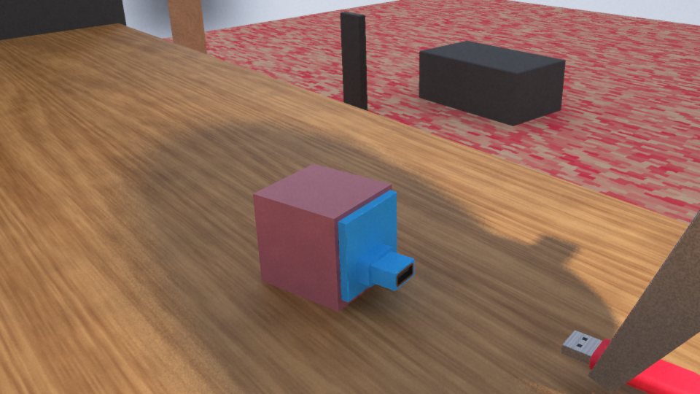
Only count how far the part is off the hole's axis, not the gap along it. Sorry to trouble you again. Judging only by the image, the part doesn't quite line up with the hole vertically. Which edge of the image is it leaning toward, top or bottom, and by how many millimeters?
Bottom, 4 mm

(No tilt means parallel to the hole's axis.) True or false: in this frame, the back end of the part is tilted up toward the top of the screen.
False

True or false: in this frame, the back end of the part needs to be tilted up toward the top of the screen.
True

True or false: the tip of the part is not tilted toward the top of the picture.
False
